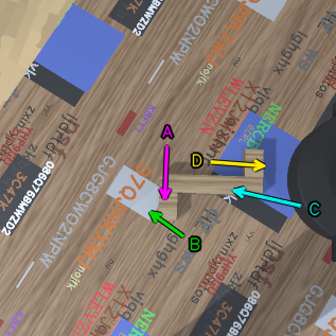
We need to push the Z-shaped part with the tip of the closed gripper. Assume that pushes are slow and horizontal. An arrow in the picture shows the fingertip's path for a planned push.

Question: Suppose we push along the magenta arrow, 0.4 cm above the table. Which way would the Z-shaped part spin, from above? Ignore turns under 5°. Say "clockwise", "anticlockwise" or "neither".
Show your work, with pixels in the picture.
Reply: The push goes from (166, 146) to (164, 198).
In the picture, it goes mostly down.
The center of mass is at (210, 185).
The push's line passes left of the center of mass.
Pushing down, left of the center of mass, turns it counterclockwise.
Answer: anticlockwise
